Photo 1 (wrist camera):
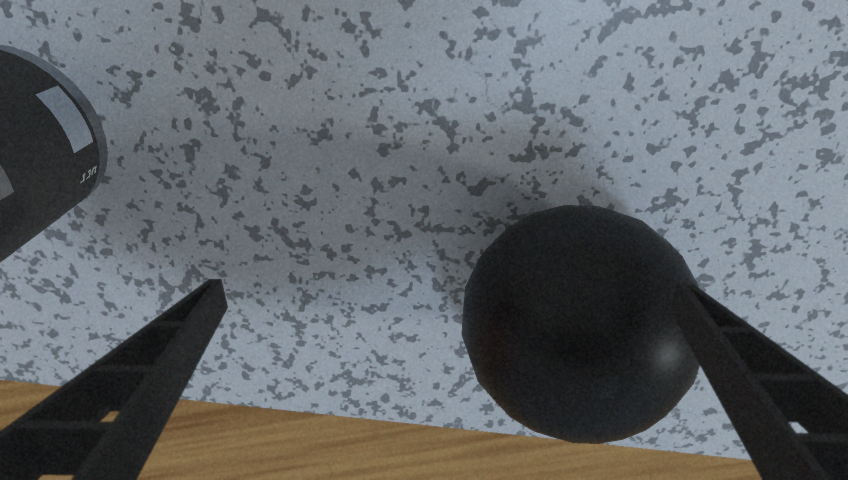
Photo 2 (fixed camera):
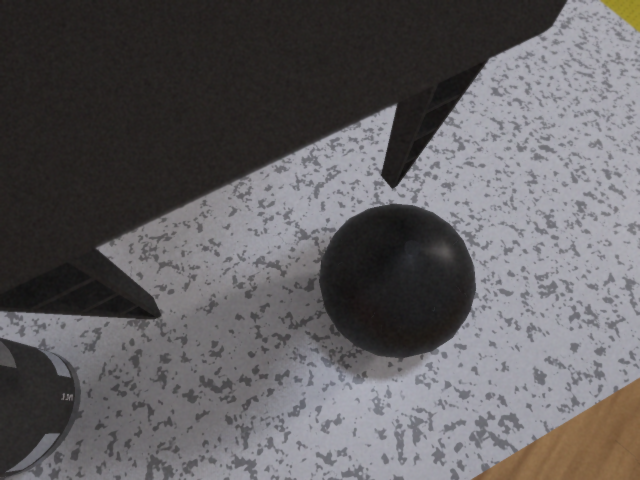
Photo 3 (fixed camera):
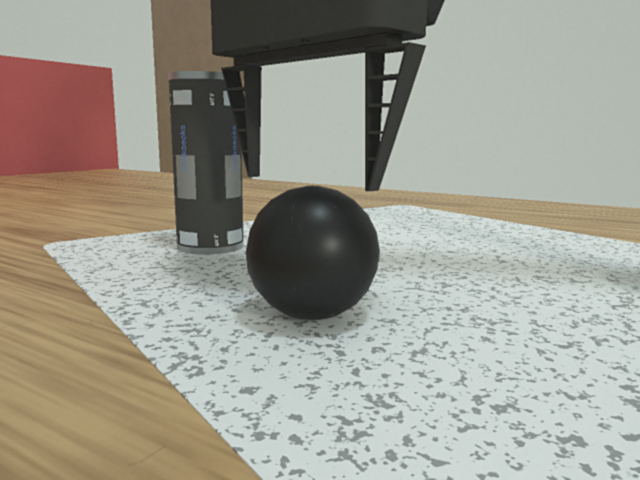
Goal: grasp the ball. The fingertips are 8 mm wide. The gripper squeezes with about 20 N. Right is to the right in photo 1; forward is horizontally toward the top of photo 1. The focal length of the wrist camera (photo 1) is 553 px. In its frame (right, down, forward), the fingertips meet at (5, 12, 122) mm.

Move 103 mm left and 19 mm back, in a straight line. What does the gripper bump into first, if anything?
The can
